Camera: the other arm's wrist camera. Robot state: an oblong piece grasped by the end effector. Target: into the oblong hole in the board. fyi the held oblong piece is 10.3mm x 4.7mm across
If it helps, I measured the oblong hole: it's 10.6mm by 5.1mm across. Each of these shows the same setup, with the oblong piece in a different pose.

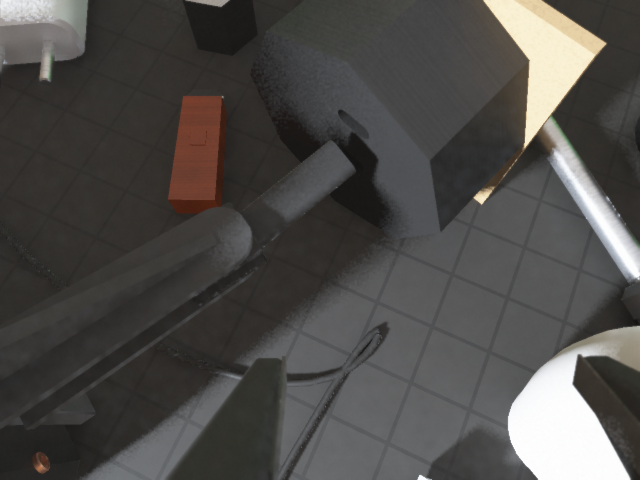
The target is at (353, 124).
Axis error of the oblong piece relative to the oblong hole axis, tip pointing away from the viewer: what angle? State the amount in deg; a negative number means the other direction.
-8
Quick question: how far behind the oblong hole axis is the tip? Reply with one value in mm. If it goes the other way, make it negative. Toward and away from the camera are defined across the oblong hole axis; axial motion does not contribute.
1
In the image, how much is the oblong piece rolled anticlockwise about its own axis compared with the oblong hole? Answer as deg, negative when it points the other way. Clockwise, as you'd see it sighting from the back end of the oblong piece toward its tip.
-16
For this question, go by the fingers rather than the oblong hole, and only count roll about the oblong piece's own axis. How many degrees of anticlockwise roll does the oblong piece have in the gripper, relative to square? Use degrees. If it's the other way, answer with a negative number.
-16
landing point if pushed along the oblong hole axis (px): (362, 137)

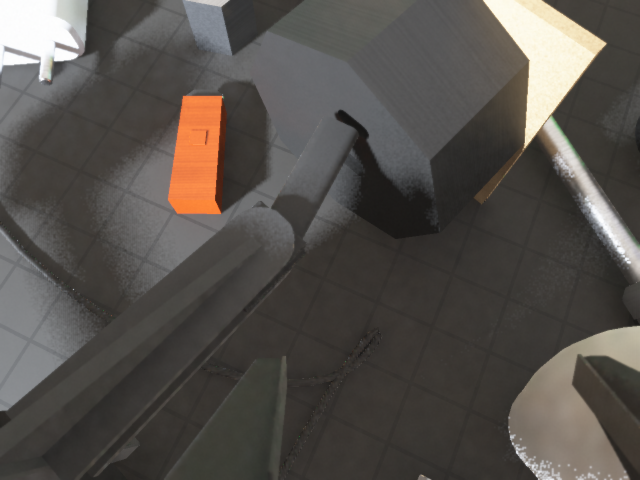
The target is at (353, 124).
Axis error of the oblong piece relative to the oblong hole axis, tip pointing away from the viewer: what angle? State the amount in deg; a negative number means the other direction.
5
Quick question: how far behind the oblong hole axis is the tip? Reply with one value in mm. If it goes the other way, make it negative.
1
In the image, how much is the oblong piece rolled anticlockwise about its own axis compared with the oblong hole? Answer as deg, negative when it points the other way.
-3
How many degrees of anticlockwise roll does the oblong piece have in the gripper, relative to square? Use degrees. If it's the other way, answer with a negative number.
0
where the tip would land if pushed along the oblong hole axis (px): (347, 120)

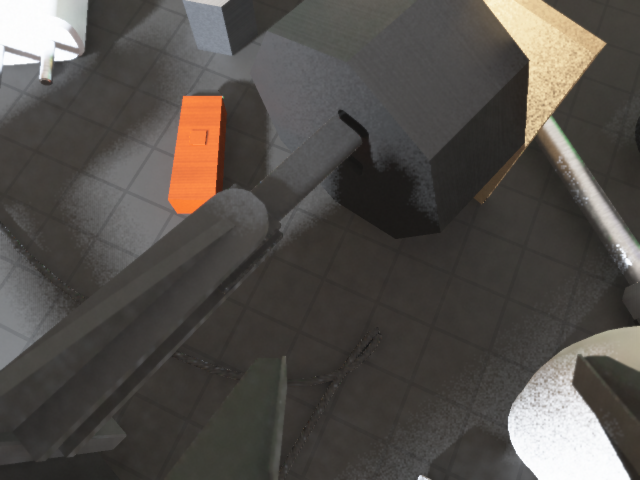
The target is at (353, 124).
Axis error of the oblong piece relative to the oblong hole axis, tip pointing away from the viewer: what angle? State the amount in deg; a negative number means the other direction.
0
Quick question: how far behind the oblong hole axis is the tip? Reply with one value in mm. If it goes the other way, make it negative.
0
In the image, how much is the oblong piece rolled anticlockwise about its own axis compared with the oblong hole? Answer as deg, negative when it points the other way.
0
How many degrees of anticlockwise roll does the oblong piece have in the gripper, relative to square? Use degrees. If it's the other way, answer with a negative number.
0
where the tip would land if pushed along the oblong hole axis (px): (353, 124)

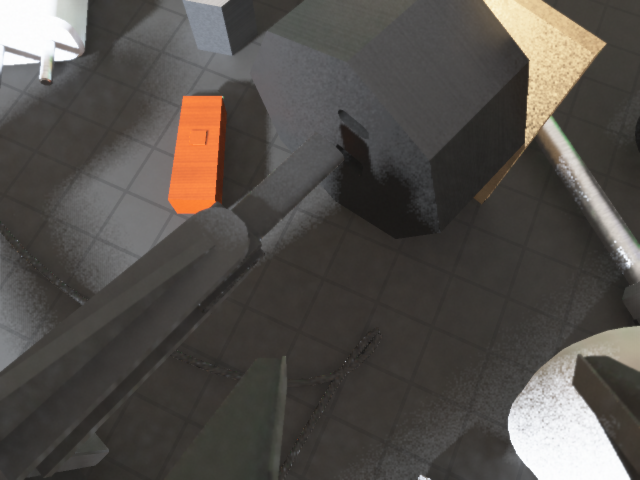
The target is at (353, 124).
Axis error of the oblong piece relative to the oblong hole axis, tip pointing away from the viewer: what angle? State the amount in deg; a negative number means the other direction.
-1
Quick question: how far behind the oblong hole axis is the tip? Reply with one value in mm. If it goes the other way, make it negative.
1
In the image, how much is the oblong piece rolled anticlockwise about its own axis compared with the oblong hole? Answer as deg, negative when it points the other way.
0
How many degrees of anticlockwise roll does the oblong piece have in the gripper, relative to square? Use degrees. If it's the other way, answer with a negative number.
0
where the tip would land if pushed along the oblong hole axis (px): (351, 126)

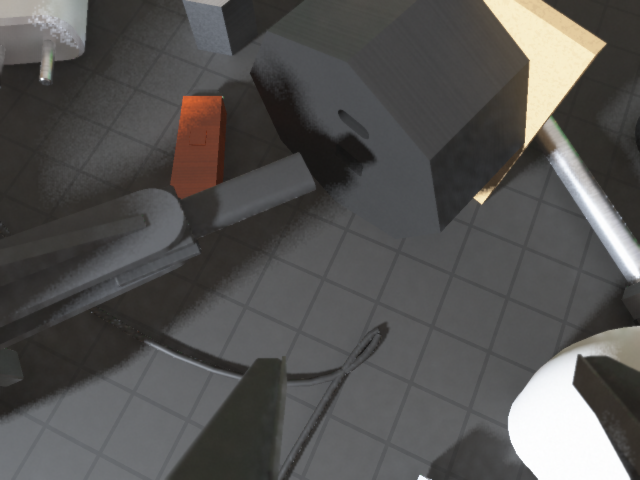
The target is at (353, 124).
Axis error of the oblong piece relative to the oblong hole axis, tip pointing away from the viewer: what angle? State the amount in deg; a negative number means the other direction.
-8
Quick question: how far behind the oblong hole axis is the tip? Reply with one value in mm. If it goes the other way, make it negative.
-2
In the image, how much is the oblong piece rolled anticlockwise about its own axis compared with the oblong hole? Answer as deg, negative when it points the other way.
0
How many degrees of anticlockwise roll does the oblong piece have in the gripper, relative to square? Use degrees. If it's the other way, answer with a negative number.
0
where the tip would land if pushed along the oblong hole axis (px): (358, 123)

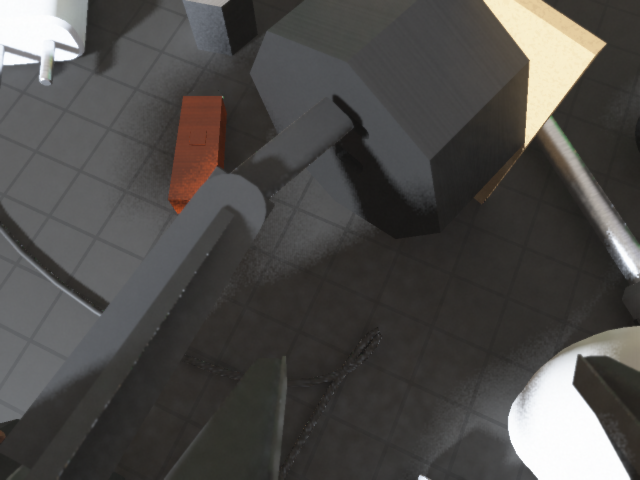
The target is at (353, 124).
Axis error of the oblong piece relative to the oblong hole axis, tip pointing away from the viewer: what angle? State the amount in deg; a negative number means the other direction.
0
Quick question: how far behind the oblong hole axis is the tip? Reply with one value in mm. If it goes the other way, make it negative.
-4
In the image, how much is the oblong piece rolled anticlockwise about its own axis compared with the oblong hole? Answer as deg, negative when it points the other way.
-7
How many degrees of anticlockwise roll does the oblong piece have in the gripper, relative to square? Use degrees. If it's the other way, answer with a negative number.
11
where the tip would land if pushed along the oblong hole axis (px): (346, 105)

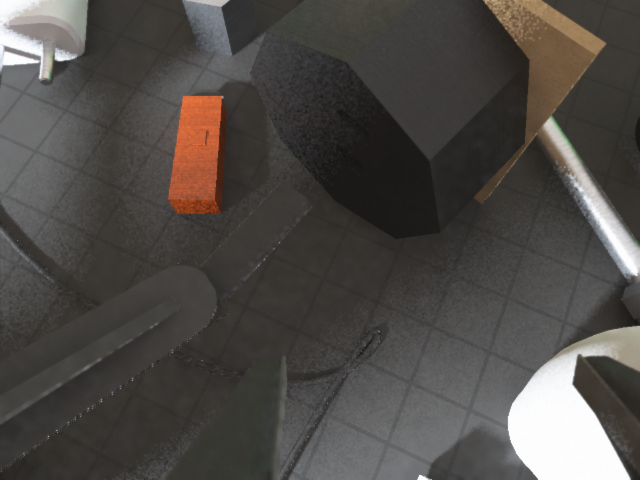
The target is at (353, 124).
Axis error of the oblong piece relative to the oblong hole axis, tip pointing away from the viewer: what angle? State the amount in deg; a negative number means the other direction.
2
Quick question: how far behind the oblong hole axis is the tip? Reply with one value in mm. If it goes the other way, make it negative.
2
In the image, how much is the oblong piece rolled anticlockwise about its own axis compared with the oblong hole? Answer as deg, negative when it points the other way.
5
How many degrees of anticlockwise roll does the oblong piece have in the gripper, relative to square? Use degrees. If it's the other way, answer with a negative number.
18
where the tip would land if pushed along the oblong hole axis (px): (358, 136)

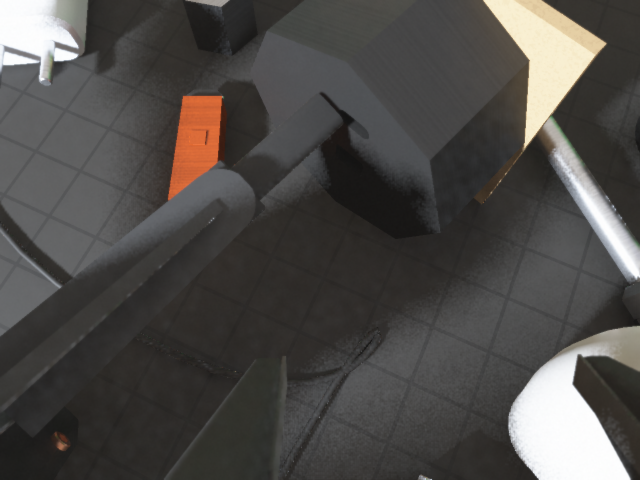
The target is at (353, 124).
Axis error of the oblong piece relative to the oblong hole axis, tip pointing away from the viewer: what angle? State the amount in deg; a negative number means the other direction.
0
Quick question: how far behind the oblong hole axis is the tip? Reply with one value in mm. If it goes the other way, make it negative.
2
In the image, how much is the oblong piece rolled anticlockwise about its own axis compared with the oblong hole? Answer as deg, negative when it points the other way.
-18
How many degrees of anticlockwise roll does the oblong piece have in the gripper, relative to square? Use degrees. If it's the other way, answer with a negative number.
3
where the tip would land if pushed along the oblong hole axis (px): (332, 105)
